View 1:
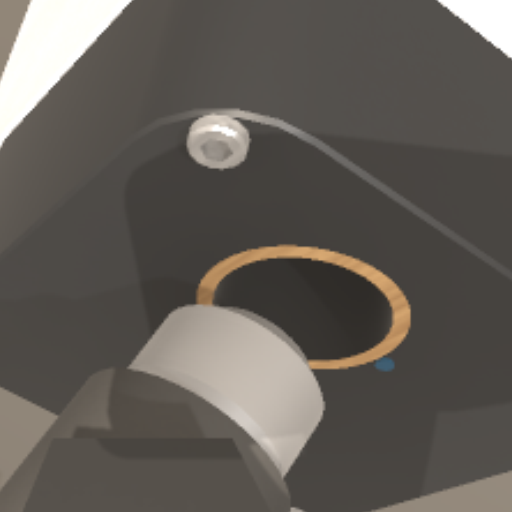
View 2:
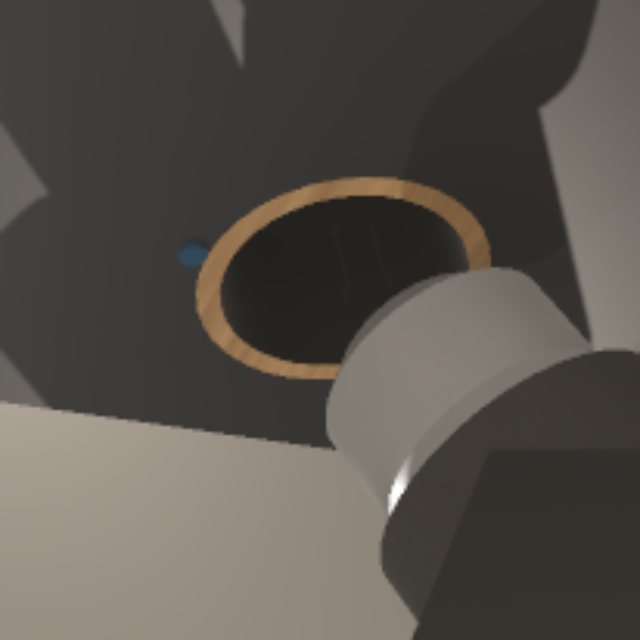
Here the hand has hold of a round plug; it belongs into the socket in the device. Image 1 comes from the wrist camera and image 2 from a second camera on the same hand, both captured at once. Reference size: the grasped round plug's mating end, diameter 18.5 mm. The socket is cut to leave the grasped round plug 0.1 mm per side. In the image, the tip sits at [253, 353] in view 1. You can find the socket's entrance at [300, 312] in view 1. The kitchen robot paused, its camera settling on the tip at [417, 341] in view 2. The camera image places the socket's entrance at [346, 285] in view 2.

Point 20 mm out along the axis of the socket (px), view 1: [273, 481]
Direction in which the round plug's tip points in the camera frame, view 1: [0.57, -0.70, 0.43]
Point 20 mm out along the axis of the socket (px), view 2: [396, 505]
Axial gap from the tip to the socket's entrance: 6.4 mm
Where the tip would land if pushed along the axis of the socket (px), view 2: [400, 277]
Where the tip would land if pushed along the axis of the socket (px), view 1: [262, 303]
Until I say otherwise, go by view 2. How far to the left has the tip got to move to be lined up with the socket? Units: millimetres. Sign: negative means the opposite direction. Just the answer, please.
4.1
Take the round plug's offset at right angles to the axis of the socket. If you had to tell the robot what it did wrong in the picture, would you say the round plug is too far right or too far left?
I'd say it's too far right.
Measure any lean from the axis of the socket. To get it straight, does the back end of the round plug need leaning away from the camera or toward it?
Toward the camera
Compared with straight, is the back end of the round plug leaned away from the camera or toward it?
Away from the camera
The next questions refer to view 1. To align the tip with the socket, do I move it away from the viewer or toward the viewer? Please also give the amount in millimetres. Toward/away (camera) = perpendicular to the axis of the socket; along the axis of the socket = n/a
Away, 0.6 mm
